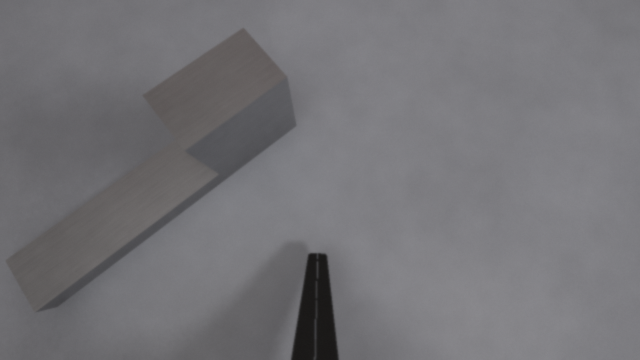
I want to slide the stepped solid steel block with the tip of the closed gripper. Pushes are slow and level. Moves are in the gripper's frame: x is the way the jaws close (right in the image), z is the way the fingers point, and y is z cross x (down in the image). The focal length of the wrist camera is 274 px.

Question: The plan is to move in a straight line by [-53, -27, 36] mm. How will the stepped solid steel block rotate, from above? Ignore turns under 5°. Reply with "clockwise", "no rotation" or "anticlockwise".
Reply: no rotation

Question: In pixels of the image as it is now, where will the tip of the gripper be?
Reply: [212, 161]
